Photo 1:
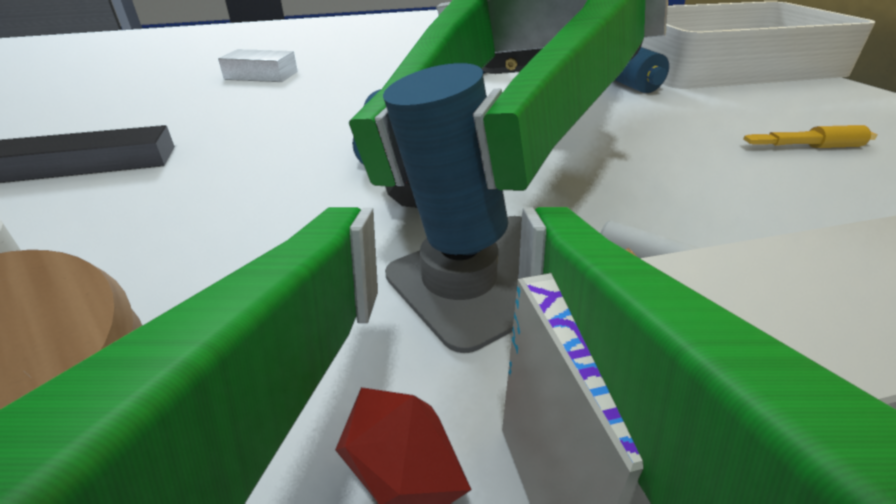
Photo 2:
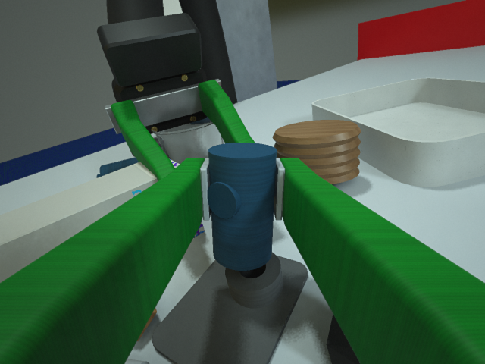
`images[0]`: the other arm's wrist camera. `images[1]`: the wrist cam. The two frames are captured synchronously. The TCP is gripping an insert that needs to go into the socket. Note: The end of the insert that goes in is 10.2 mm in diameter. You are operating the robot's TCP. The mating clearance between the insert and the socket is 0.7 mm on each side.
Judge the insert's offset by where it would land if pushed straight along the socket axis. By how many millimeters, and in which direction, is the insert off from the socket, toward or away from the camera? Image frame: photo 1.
1 mm toward the camera

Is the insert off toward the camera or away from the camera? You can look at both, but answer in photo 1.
toward the camera

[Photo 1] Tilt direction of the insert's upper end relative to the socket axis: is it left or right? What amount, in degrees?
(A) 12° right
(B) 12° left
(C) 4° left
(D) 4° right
B

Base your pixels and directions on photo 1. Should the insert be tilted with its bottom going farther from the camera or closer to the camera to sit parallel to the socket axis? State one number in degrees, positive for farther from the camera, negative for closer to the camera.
-3

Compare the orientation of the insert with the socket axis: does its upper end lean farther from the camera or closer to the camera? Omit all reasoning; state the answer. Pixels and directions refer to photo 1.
closer

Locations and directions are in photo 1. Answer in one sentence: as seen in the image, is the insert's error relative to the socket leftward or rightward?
Its error is rightward.

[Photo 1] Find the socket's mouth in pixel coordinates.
(459, 249)

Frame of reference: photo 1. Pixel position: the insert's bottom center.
(471, 244)

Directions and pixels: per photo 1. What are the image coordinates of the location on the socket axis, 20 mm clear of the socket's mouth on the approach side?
(459, 191)

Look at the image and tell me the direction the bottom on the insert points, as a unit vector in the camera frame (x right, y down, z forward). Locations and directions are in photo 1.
[0.22, 0.77, 0.61]

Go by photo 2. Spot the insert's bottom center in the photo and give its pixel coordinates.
(242, 263)

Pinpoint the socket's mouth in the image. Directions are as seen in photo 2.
(252, 267)

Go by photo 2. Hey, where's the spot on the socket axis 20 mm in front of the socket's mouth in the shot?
(244, 230)

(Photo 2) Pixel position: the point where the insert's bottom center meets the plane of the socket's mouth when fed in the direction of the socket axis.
(243, 268)

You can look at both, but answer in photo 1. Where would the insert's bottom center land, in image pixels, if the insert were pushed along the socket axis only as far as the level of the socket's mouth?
(470, 252)

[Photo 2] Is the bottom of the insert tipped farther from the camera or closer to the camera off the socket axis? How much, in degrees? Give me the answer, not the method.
closer, 5°

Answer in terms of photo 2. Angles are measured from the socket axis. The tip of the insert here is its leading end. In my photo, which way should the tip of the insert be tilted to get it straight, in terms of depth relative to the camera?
Away from the camera
